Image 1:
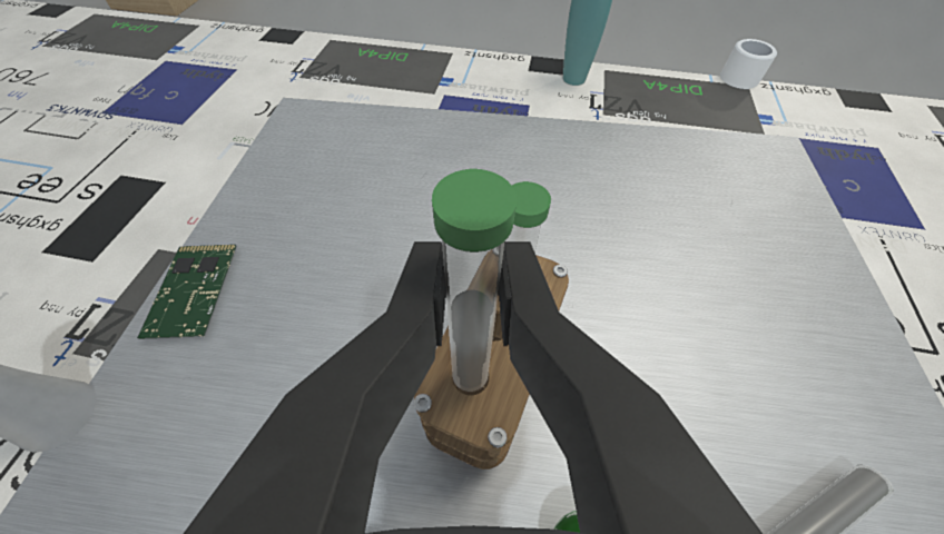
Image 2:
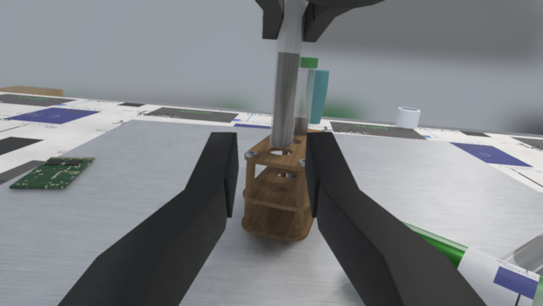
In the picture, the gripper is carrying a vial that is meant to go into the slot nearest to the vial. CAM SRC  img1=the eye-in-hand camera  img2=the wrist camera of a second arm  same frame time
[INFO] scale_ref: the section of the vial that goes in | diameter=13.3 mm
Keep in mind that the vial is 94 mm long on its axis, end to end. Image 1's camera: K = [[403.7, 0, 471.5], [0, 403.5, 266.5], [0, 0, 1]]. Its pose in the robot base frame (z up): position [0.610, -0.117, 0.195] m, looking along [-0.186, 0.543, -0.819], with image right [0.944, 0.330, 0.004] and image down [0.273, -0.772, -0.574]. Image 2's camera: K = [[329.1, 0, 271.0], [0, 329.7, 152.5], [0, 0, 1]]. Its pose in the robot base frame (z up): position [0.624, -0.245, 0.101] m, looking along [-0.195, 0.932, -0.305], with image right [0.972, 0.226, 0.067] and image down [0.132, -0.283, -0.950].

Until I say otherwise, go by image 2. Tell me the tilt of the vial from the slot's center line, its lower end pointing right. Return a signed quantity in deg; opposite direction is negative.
0
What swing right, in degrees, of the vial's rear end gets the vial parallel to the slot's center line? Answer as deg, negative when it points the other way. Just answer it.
0
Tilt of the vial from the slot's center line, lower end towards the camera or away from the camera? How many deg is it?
0 degrees
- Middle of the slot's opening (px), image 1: [470, 376]
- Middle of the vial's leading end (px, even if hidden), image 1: [470, 374]
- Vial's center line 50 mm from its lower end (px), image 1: [471, 310]
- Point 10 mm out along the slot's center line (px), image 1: [470, 367]
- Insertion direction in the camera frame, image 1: [0.00, 0.57, 0.82]
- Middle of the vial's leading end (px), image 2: [280, 146]
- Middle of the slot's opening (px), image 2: [280, 151]
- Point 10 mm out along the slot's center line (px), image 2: [282, 134]
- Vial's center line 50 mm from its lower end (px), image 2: [288, 56]
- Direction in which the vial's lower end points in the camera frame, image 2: [-0.08, 0.95, 0.30]
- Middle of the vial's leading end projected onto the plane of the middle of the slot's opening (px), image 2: [280, 151]
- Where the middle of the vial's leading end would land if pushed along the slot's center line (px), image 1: [470, 377]
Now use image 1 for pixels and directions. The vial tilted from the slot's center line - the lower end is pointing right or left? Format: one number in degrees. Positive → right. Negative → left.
0
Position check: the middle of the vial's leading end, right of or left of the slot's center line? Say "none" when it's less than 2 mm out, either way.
none
